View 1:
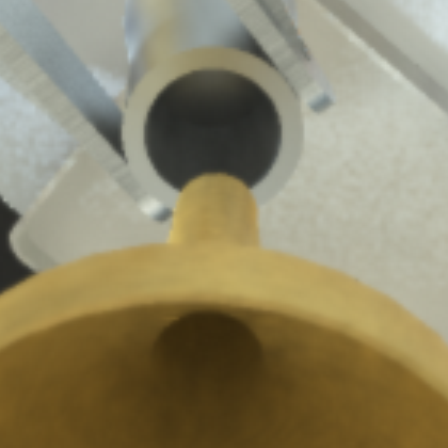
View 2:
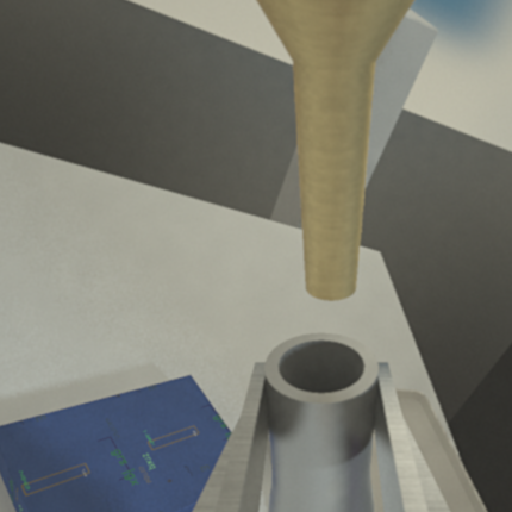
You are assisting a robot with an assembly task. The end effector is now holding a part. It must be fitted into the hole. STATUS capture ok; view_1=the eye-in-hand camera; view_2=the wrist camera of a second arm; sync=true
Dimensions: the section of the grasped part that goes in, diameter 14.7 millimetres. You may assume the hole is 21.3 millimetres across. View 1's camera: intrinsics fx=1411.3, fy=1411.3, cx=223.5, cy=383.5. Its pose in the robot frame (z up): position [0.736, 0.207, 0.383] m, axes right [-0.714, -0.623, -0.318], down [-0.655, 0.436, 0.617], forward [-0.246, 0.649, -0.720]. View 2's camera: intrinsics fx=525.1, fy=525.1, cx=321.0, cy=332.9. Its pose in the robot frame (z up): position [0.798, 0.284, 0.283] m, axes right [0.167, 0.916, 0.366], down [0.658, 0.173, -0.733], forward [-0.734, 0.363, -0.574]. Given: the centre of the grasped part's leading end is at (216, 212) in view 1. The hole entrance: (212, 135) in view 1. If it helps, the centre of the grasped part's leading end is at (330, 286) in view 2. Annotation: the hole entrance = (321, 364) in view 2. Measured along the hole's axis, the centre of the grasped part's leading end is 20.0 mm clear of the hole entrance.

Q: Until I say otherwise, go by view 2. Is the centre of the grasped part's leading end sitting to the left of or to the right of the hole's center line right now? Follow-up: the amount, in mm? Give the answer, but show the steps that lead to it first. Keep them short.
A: Leading end at (330, 286), hole at (321, 364)
Gap along the axis ≈ 20.0 mm
Pushed straight in, it lands at (330, 356)
Its miss has a component of 8.6 px to the right
Scale that way ≈ 4.02 px/mm
Offset = 8.6 / 4.02 = 2.1 mm
Answer: 2.1 mm right
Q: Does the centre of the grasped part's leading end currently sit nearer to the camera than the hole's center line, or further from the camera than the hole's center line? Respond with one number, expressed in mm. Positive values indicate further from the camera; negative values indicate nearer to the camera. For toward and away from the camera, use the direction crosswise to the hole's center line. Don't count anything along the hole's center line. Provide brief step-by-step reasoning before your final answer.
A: View 2: leading end at (330, 286), hole at (321, 364)
View 1: leading end at (216, 212), hole at (212, 135)
Let g be the gap along the axis, d the offset away from view 2's camera, and s the offset to the right in view 2
s ≈ 2.1 mm
In view 2 it looks 17.9 mm out along the axis: 0.79 g + 0.61 d - 0.01 s = 17.9
In view 1 it looks 0.3 mm across the axis (right is positive): 0.57 d - 0.82 s = 0.3
Solving: g = 19.9 mm, d = 3.5 mm
Answer: 3.5
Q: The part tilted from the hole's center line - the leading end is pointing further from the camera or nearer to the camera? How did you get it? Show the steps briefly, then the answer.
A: If it were straight, the part would be seen about 61° from end-on
It's seen about 58° from end-on
Its rear end leans 61 - 58 = 3° nearer to the camera, so its leading end points further from the camera
Answer: Further
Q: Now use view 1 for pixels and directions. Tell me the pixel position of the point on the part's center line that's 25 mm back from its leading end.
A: (212, 284)
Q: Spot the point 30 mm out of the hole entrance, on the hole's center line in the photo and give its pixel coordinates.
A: (214, 214)
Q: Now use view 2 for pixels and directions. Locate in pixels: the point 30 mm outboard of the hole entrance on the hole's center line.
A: (321, 254)
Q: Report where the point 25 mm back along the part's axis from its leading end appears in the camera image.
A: (332, 181)
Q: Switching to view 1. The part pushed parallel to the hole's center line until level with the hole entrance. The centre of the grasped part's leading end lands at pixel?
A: (215, 160)
